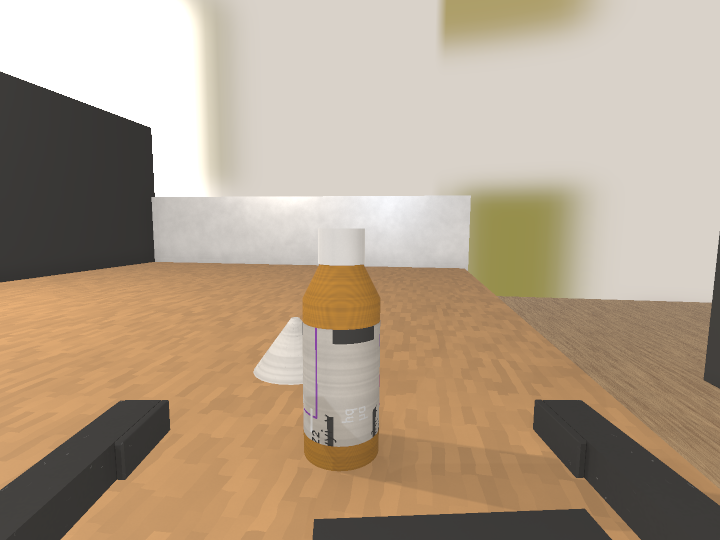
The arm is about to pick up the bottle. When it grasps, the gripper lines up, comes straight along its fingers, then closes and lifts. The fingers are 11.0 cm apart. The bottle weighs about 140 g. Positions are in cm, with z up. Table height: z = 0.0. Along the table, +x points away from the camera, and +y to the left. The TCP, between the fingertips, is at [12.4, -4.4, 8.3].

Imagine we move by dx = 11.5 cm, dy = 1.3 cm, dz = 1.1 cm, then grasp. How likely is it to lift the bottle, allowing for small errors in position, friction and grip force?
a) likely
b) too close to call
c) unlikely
a
